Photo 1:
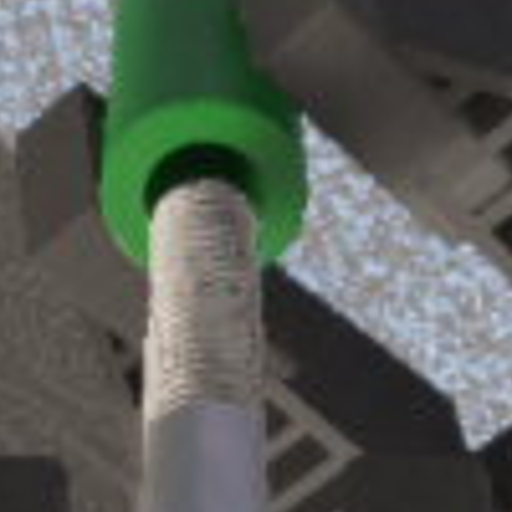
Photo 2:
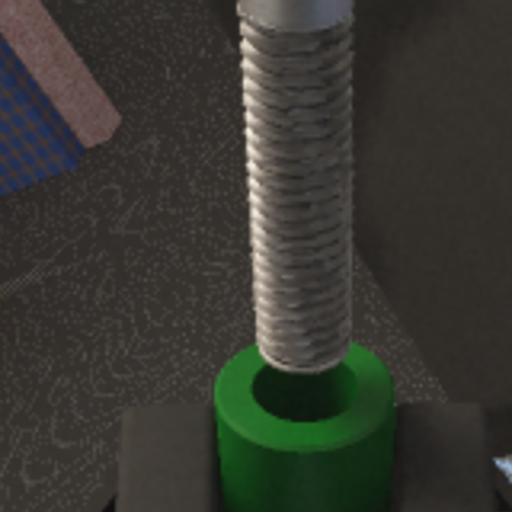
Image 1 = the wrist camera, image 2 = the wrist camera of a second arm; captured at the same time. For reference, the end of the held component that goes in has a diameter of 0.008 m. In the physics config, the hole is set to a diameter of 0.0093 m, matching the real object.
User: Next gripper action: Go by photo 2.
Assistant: It's lined up and straight, so slide it straight in.
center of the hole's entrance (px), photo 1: (204, 197)
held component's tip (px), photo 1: (204, 226)
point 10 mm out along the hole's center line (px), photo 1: (204, 265)
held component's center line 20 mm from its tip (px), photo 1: (204, 376)
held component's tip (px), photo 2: (304, 345)
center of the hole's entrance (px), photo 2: (305, 387)
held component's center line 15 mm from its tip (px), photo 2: (300, 185)
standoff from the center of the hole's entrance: 4.4 mm
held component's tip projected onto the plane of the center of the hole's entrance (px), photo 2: (305, 387)
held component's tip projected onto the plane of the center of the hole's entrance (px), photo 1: (204, 197)
